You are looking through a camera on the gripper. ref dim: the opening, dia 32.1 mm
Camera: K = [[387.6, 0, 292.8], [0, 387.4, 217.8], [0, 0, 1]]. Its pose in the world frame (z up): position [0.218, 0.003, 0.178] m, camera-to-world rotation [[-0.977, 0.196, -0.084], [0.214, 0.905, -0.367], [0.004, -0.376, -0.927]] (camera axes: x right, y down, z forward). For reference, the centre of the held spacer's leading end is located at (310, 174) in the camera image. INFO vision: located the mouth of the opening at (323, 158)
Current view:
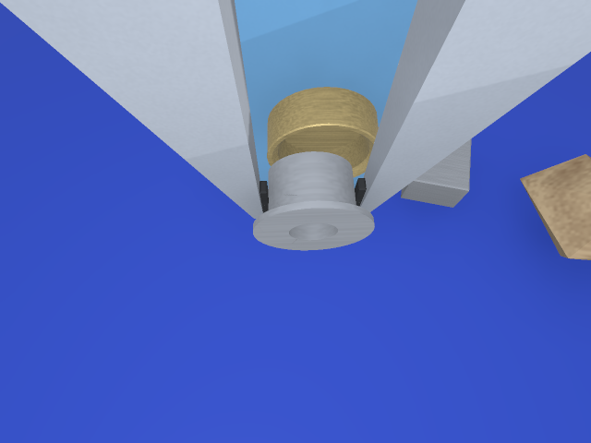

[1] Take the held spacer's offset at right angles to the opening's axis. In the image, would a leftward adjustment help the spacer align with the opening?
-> No

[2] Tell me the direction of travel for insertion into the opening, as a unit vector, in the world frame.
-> [-0.20, -0.98, 0.00]

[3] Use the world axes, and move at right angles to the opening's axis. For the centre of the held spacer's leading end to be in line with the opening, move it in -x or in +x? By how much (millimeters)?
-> -x, 5 mm

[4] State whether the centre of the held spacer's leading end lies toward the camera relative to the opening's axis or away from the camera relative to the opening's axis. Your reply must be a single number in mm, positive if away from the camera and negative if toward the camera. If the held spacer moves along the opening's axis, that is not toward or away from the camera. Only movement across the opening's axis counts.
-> -7

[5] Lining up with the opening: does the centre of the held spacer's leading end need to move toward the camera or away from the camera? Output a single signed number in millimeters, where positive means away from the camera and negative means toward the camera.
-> 7

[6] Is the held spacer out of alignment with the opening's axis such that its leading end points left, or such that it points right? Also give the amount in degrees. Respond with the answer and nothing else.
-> left, 1°

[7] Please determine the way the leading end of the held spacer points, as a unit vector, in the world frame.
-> [-0.18, -0.98, 0.00]

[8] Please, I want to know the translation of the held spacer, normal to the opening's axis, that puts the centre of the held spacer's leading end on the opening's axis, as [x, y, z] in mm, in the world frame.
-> [-5.2, 1.1, -6.9]

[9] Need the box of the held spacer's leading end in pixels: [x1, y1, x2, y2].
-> [268, 151, 352, 192]

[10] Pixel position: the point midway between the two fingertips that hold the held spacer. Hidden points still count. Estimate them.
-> (309, 213)

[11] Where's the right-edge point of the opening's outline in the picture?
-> (369, 155)

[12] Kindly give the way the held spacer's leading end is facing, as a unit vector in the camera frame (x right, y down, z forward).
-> [-0.04, -0.93, 0.38]

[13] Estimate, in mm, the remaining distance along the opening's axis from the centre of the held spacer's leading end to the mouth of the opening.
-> 10 mm

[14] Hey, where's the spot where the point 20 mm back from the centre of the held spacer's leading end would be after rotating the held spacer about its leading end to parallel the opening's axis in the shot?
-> (312, 232)

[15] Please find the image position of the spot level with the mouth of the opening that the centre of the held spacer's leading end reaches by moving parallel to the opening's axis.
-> (309, 147)
